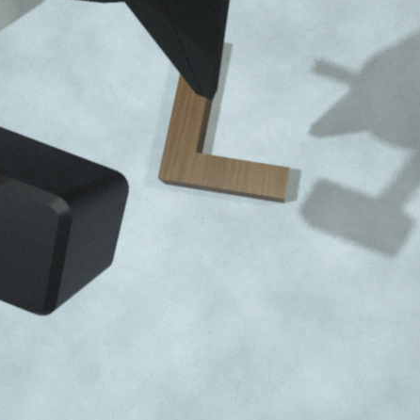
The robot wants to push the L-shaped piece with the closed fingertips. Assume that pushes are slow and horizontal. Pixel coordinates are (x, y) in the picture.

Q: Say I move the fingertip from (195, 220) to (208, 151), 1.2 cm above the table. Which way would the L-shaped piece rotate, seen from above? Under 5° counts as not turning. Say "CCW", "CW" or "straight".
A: straight

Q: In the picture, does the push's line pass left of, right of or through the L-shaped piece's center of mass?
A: Through it

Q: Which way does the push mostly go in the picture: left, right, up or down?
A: up
